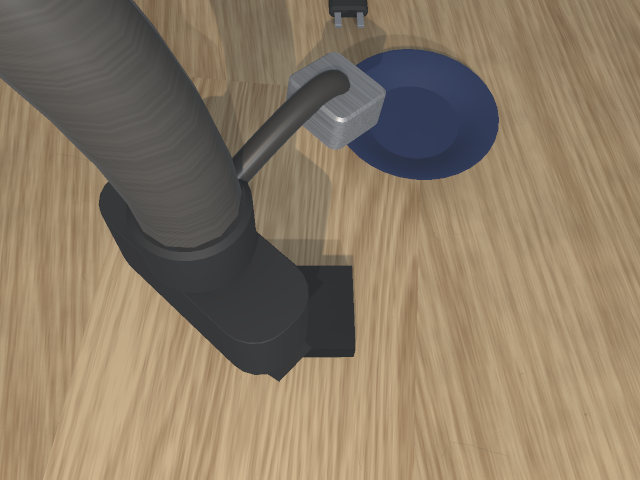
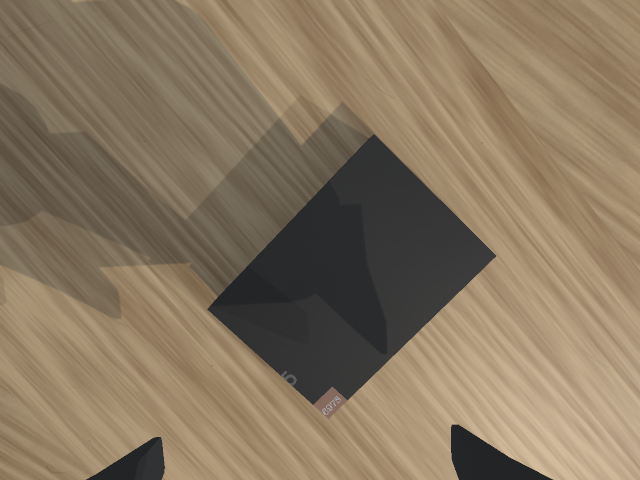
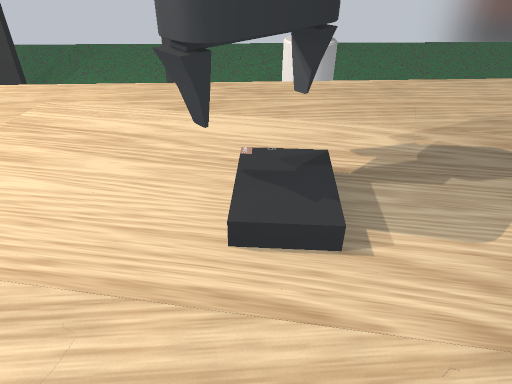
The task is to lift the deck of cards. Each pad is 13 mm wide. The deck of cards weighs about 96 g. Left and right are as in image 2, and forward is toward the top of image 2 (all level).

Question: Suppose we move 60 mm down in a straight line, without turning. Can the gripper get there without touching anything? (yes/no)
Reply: no
